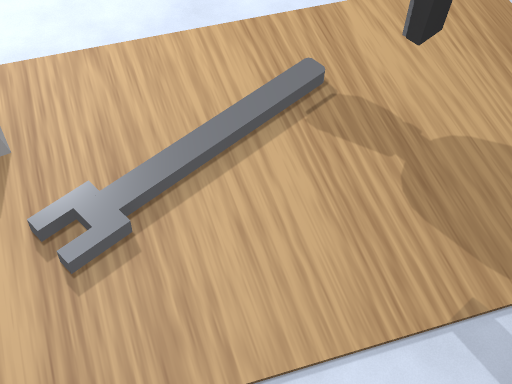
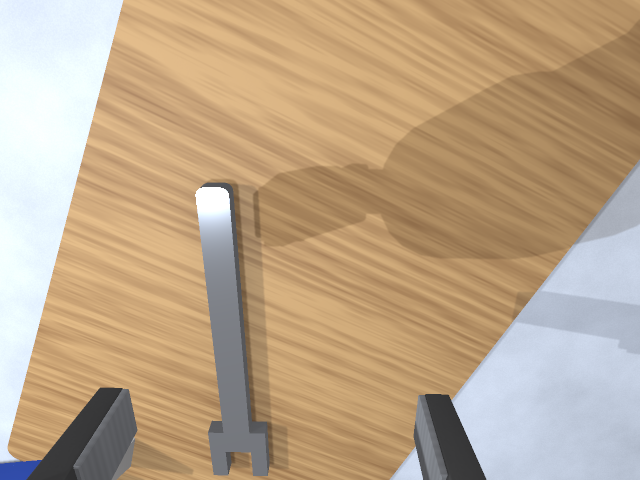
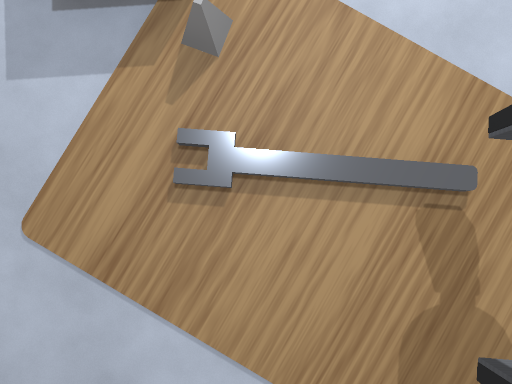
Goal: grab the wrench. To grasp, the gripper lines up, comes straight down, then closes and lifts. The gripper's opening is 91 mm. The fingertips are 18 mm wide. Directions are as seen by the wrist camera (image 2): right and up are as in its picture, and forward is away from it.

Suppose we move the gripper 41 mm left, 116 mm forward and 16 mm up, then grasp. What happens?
It's held firmly, and lifts cleanly.

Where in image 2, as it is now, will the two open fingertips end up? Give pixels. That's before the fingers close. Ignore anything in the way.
(150, 304) and (301, 307)

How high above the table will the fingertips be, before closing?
3 mm

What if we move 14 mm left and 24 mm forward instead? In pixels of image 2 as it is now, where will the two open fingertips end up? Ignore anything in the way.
(124, 383) and (363, 388)

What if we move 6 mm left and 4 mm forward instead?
(122, 404) and (395, 409)
